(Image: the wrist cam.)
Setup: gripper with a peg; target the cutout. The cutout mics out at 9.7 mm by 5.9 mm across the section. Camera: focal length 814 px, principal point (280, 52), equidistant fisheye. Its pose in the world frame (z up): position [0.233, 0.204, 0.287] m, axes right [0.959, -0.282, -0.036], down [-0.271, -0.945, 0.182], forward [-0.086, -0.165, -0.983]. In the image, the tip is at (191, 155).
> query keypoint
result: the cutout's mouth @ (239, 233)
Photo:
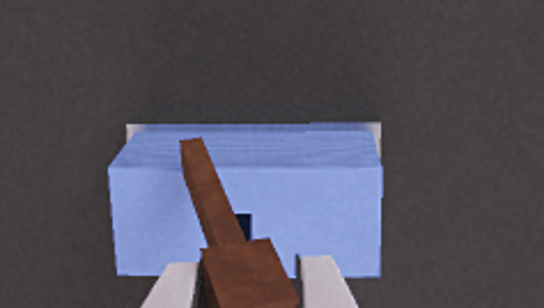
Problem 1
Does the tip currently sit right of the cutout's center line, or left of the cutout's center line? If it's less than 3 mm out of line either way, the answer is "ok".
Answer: Left
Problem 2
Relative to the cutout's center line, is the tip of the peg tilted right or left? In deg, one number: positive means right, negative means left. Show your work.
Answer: Tip at (191, 155)
50 mm back along its center line: (240, 278)
If it were straight, that would be at (152, 241)
The difference has a component of 94.8 px right
At about 5.61 px/mm, that's 94.8 / 5.61 = 16.9 mm
Its back end leans asin(16.9 / 50) = 20° that way, so its tip points left
Final answer: -20
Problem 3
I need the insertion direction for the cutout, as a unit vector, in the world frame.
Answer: [0.00, 0.00, -1.00]
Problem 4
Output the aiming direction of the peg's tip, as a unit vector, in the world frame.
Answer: [-0.24, 0.25, -0.94]
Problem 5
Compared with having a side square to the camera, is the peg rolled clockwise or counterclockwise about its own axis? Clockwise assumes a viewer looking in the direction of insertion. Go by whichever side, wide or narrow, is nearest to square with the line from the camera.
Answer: Clockwise
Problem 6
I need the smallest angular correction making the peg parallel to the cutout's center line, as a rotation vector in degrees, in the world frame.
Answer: [-14, -14, 0]
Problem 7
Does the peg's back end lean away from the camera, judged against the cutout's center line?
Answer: Yes
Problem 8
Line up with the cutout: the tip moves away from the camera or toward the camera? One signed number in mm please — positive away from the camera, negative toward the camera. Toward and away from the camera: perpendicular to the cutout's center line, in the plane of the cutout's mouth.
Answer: +16.6
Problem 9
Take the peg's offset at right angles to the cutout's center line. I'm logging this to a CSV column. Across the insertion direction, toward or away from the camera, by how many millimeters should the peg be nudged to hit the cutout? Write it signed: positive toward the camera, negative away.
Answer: -16.6
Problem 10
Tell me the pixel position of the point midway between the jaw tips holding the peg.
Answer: (251, 275)
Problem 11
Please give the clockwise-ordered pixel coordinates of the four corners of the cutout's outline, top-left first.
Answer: (226, 214), (250, 214), (251, 251), (228, 251)
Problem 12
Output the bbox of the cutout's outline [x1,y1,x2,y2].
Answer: [226, 214, 251, 251]
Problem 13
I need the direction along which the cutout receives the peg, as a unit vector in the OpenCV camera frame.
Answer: [0.04, -0.18, 0.98]
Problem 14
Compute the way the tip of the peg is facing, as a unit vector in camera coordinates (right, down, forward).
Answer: [-0.27, -0.34, 0.90]
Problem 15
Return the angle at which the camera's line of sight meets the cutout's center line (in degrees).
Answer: 24°
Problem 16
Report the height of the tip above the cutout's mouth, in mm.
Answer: 3.3 mm
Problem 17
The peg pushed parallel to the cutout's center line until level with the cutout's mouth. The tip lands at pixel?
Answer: (193, 151)
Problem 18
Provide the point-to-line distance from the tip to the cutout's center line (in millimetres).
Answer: 23.4 mm
